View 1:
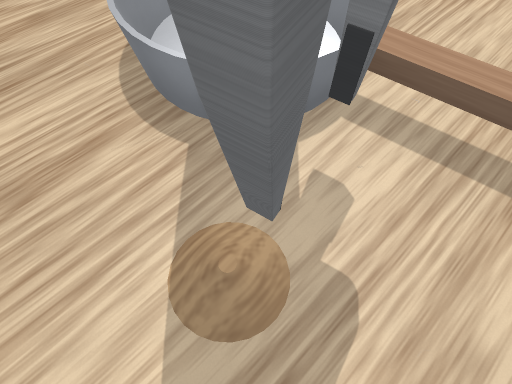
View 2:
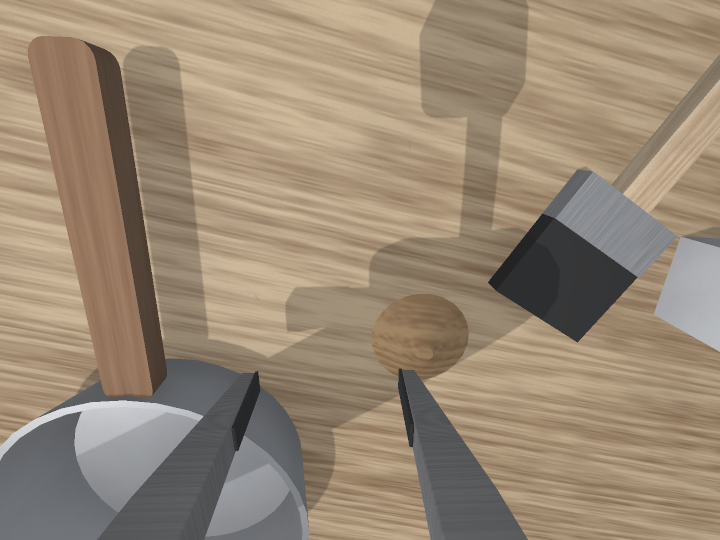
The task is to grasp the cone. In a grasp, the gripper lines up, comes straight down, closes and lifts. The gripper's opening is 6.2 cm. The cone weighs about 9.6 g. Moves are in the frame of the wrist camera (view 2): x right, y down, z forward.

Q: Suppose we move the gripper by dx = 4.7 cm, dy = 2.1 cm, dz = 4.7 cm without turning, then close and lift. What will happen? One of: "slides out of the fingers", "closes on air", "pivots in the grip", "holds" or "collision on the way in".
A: closes on air

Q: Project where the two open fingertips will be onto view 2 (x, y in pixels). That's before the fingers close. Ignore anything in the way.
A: (364, 392) and (471, 390)

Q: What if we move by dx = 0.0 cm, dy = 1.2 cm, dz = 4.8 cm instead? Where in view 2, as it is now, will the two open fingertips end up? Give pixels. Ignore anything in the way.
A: (282, 376) and (389, 374)

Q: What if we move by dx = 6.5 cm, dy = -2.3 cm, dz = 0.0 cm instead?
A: (405, 330) and (543, 328)
